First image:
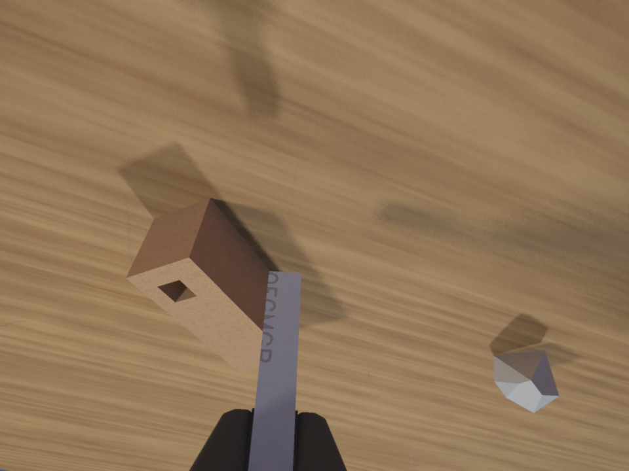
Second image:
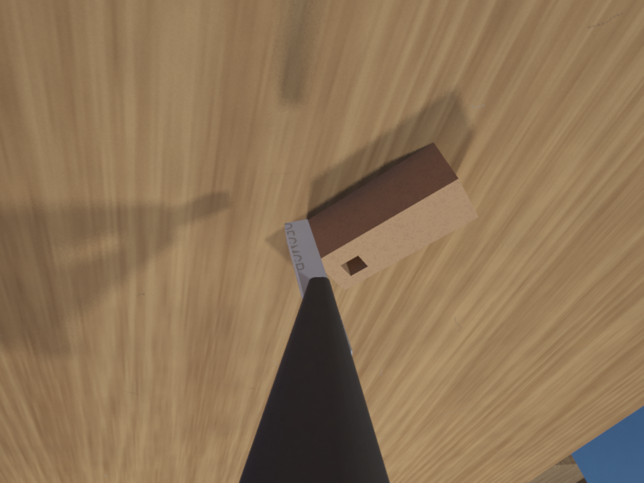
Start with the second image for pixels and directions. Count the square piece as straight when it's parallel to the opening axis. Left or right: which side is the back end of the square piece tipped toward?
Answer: Right

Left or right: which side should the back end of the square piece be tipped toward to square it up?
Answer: Left

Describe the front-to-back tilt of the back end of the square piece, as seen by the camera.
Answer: Leaning toward the camera

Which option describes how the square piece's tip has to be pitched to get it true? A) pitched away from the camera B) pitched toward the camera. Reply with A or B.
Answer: B

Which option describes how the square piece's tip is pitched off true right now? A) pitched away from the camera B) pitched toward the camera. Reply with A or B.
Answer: A

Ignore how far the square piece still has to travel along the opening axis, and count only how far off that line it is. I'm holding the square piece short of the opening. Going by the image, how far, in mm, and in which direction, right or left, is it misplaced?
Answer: 18.8 mm, left

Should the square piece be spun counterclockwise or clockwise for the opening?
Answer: Counterclockwise

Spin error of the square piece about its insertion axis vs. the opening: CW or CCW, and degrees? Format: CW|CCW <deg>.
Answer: CW 31.3

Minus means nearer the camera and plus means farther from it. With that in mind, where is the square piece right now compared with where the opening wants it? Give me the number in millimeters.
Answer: -38.1 mm
